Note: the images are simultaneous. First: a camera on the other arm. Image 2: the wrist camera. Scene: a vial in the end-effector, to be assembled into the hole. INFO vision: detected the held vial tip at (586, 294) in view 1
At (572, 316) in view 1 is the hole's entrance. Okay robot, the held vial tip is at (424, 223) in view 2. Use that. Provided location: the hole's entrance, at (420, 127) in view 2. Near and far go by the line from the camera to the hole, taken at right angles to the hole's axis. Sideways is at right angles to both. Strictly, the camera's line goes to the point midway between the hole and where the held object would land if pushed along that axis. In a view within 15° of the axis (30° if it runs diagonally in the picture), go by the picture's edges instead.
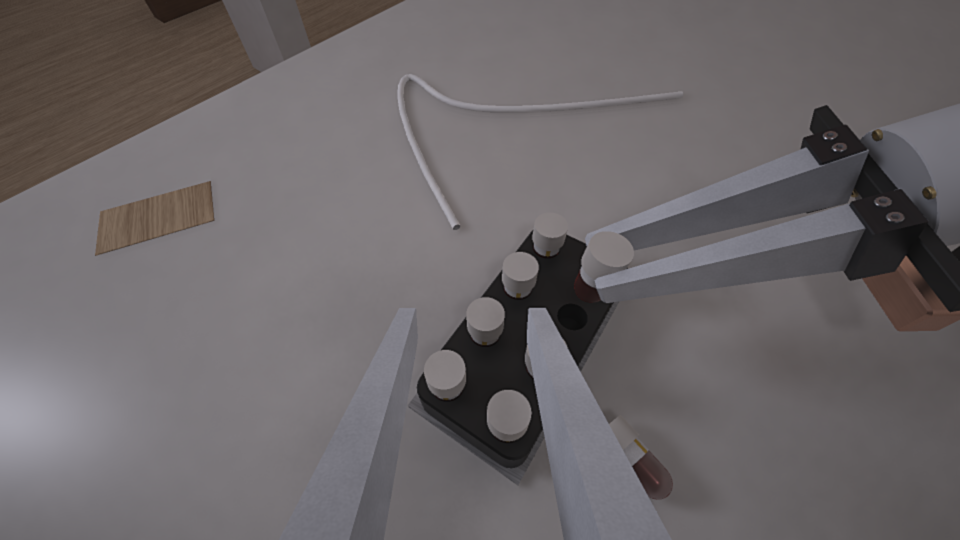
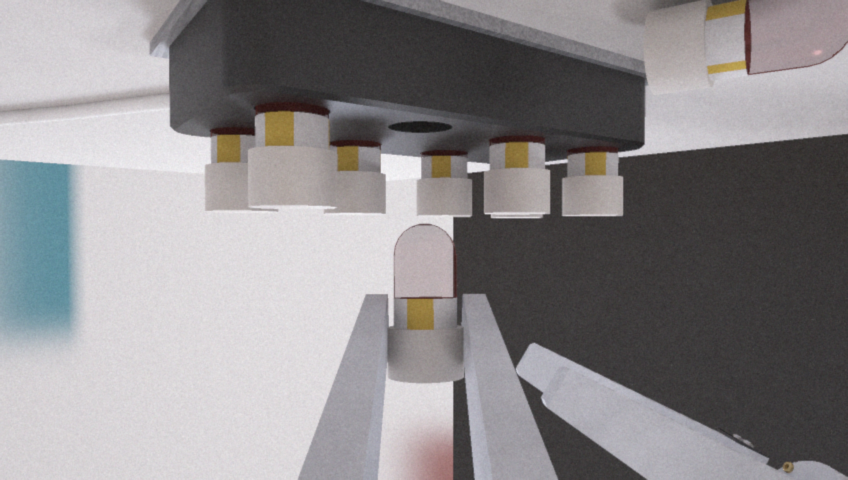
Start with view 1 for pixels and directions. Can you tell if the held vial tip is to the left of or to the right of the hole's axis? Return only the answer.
right
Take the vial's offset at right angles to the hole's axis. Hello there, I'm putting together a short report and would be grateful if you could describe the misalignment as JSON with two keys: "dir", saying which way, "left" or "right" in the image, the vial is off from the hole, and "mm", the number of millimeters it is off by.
{"dir": "right", "mm": 3}
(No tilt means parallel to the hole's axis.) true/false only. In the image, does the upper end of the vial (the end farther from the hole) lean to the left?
false
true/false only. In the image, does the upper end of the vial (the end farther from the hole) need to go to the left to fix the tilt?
true
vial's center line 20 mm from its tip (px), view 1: (596, 275)
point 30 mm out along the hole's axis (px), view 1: (581, 292)
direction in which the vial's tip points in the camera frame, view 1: [-0.05, 0.56, 0.83]
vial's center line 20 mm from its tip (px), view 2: (425, 291)
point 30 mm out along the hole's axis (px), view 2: (420, 226)
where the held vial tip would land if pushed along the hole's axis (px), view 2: (424, 125)
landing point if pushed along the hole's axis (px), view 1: (577, 318)
